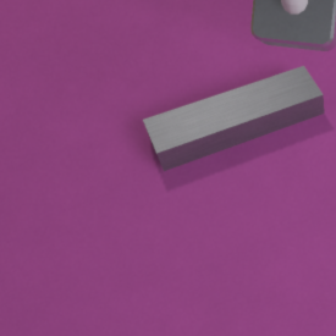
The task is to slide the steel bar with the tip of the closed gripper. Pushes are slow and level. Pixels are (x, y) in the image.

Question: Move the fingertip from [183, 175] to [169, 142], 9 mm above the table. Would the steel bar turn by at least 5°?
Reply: Yes.
